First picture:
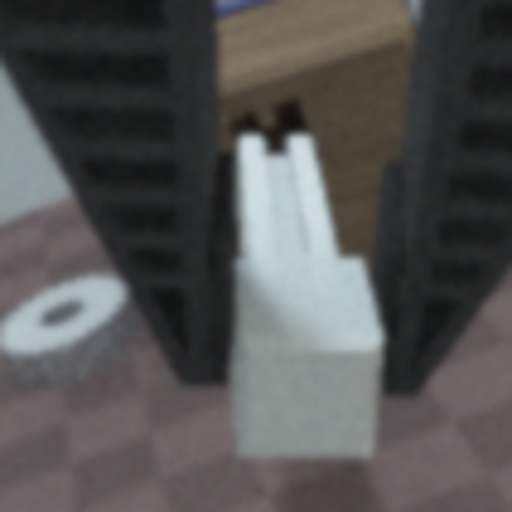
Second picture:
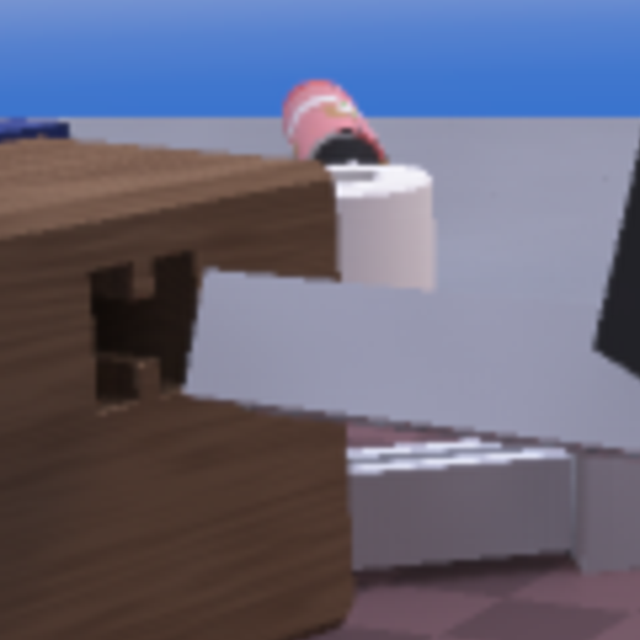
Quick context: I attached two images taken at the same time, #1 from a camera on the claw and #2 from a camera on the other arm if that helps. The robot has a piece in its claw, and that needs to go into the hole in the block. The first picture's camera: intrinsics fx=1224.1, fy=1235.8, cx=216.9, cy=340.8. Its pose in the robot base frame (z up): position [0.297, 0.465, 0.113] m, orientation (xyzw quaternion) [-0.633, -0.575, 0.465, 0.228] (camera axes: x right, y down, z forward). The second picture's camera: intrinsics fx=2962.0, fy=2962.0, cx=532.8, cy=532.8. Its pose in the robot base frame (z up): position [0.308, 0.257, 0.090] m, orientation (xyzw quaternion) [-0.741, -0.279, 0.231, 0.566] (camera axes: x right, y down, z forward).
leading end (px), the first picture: (273, 168)
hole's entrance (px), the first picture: (274, 143)
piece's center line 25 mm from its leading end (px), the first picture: (282, 230)
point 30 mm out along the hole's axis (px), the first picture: (272, 217)
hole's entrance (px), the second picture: (146, 330)
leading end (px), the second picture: (233, 342)
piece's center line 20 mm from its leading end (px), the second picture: (408, 361)
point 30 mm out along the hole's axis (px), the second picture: (389, 365)
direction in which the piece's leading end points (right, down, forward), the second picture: [-0.81, -0.12, 0.57]
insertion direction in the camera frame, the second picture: [-0.77, -0.14, 0.62]
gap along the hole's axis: 11.1 mm
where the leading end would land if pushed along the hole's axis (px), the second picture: (147, 330)
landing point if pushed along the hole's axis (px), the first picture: (274, 143)
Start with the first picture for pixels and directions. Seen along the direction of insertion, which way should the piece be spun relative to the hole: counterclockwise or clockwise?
It should be spun counterclockwise.
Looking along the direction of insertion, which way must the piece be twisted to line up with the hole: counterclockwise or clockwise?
counterclockwise
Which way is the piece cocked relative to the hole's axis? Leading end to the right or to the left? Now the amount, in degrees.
left, 3 deg
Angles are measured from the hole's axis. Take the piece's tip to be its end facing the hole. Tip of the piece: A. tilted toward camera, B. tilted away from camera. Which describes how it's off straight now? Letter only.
B
